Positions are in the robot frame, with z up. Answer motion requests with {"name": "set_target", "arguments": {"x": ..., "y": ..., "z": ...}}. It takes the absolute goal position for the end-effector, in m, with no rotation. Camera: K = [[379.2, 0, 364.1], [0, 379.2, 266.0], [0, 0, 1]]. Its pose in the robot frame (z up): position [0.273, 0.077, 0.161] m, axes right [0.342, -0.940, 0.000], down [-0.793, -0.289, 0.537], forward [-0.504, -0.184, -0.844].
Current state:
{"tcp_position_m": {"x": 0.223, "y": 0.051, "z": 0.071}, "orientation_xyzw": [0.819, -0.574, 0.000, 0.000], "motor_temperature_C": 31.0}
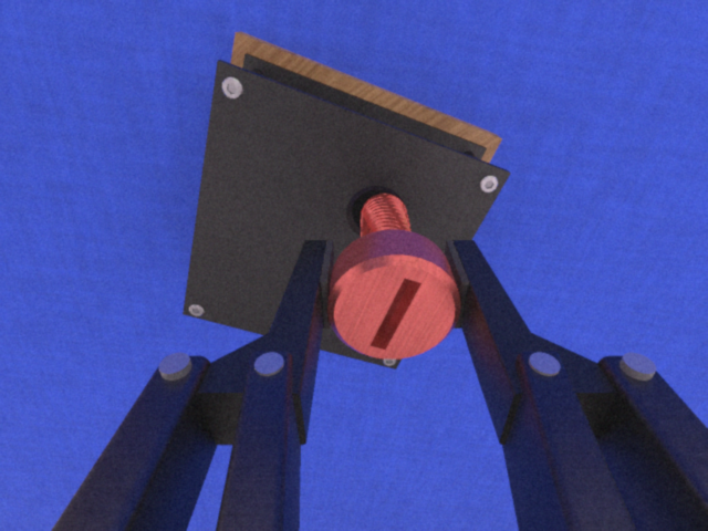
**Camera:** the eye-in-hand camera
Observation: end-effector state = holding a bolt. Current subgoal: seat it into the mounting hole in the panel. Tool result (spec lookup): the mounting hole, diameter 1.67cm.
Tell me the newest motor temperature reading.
31.0 C
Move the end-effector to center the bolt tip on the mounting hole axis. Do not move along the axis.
{"name": "set_target", "arguments": {"x": 0.222, "y": 0.054, "z": 0.071}}
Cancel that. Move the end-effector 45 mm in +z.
{"name": "set_target", "arguments": {"x": 0.223, "y": 0.051, "z": 0.116}}
